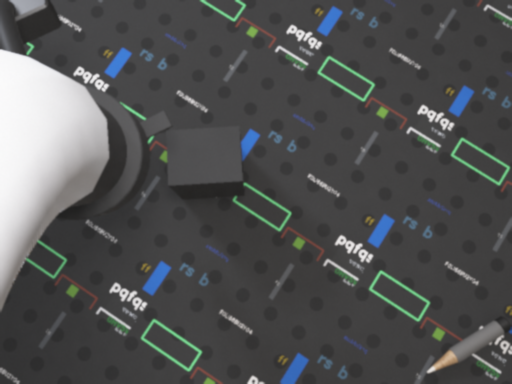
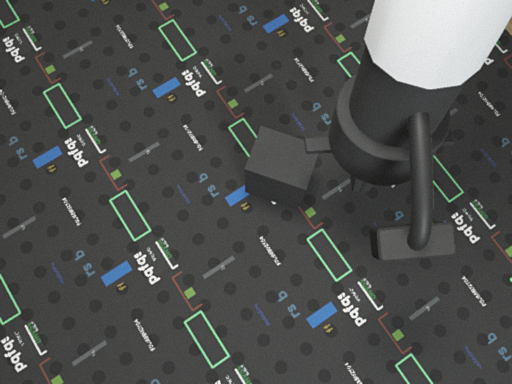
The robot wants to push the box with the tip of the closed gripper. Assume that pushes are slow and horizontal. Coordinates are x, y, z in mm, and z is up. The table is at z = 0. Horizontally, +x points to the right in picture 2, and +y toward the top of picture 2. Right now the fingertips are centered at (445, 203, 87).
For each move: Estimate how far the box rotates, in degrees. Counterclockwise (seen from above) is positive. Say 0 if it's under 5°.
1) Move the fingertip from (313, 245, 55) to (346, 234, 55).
0
